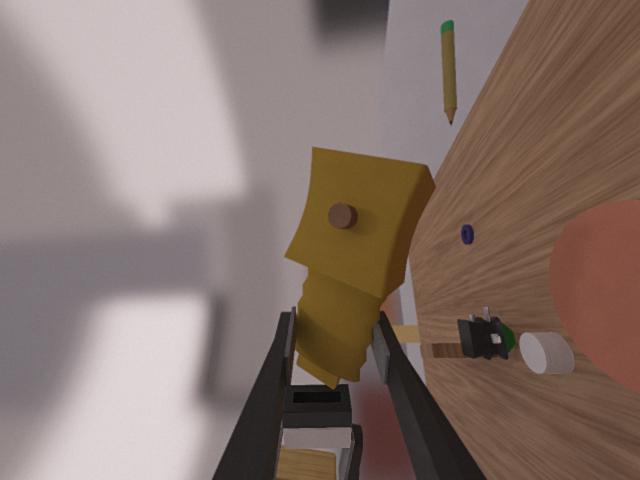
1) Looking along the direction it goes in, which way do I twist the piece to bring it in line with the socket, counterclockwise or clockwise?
Twist it 32° counterclockwise.
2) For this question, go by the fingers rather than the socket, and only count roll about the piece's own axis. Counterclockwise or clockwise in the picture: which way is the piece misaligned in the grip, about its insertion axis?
clockwise
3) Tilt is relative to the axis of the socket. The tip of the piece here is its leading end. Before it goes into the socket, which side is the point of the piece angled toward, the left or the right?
It's angled toward the left.
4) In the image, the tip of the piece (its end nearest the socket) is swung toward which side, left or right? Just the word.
left
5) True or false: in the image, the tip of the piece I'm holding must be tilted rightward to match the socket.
True
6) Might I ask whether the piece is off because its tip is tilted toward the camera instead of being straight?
Yes
